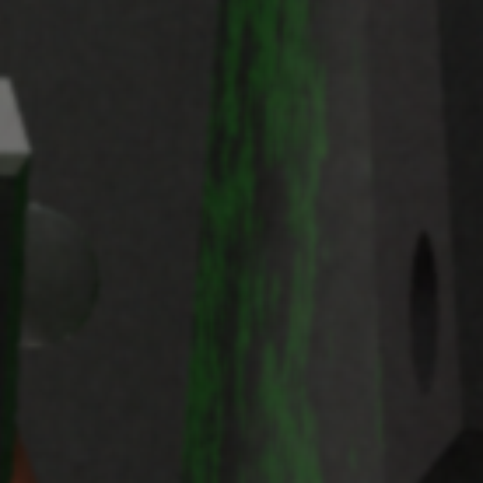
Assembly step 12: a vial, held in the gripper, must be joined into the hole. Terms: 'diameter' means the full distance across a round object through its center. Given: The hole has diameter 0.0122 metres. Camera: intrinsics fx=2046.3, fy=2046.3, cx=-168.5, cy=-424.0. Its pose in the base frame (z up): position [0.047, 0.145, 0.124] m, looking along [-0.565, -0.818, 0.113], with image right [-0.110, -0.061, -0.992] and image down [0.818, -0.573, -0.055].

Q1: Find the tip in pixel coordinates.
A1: [95, 292]

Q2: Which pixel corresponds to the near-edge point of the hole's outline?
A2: [438, 313]

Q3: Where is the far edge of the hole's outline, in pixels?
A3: [409, 311]

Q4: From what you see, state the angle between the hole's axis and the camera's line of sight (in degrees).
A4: 79.9 degrees

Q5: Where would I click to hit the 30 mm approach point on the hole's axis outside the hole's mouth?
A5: [36, 276]

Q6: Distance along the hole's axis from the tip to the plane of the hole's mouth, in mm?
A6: 25.1 mm

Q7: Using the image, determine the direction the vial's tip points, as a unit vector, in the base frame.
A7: [0.10, -0.19, -0.98]

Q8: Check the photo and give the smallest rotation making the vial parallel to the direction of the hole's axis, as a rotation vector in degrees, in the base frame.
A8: [11, 6, 0]

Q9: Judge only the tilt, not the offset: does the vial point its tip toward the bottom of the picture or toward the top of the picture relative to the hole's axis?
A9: down

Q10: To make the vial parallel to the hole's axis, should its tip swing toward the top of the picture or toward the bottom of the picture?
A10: up

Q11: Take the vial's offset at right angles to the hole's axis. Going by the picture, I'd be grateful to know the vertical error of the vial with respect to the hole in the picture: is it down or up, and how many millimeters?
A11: Down, 0.8 mm

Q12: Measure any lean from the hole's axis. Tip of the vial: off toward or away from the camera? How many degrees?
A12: Away, 9.0°

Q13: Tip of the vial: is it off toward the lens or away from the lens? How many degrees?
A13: Away from the lens, 9.0°

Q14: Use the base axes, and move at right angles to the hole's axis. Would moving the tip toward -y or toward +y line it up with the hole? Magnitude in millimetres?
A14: +y, 7.2 mm

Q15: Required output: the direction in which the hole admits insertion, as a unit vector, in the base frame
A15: [0.00, 0.00, -1.00]

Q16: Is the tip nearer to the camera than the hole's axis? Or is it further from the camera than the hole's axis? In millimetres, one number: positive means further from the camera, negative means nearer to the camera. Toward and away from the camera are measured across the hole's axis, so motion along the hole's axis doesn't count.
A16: 7.3

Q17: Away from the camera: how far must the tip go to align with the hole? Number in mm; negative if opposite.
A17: -7.3

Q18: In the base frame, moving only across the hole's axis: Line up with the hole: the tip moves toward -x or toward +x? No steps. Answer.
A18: +x
